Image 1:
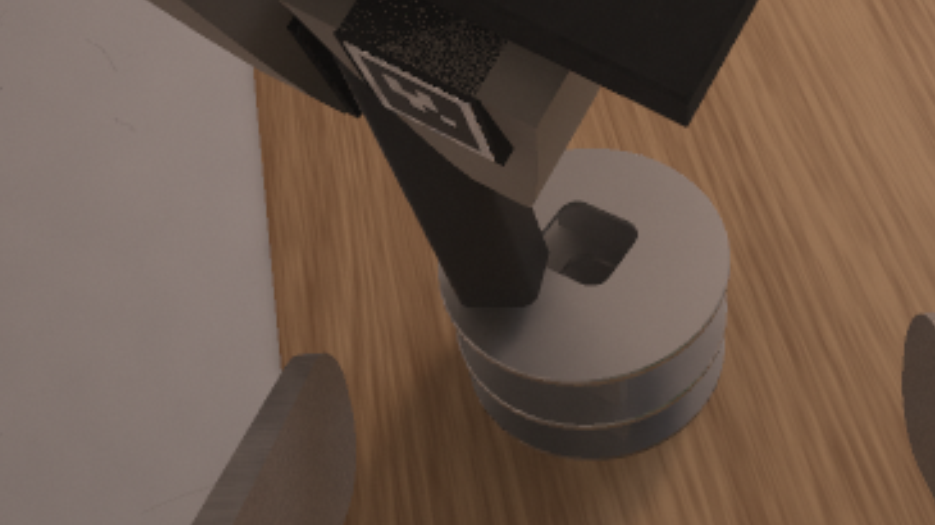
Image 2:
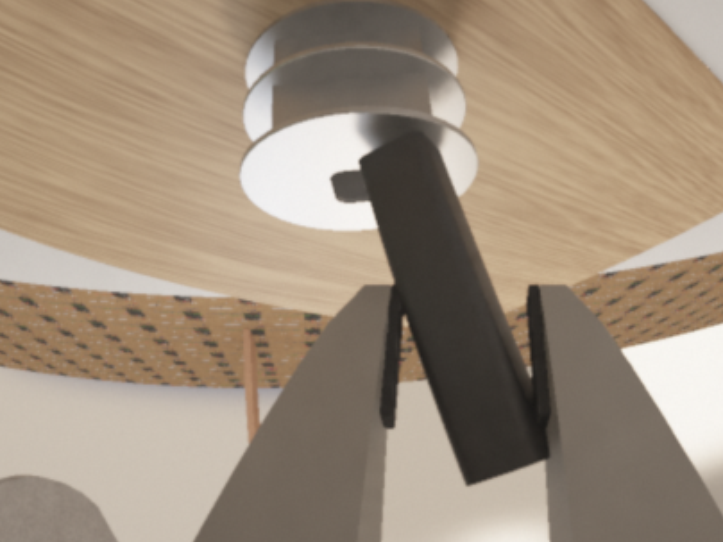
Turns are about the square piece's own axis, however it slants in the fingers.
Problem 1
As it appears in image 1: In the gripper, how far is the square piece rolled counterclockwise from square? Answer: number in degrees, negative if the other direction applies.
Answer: +19
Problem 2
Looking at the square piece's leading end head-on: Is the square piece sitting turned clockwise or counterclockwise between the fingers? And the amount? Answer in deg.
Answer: Clockwise, 19 degrees
